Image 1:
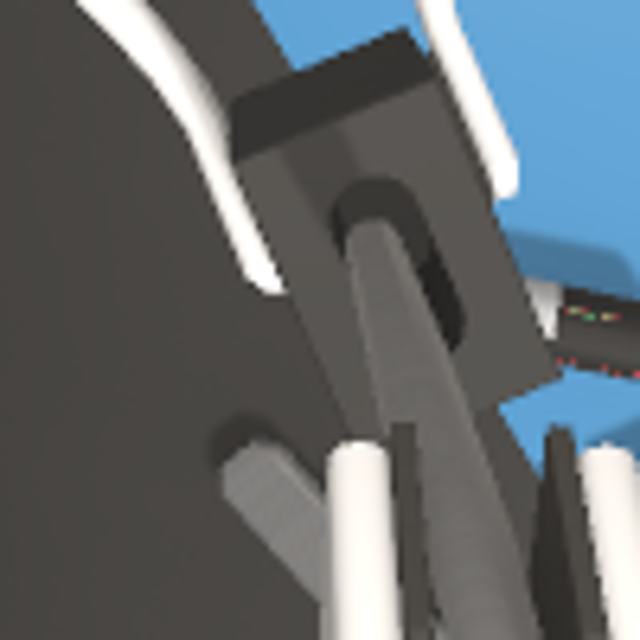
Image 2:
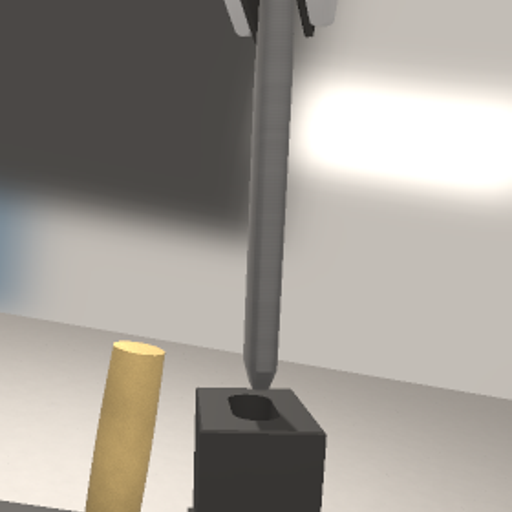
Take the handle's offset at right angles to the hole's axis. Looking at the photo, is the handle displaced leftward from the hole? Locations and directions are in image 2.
No
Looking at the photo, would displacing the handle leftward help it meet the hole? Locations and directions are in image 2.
Yes
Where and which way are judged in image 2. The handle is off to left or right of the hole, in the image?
Right
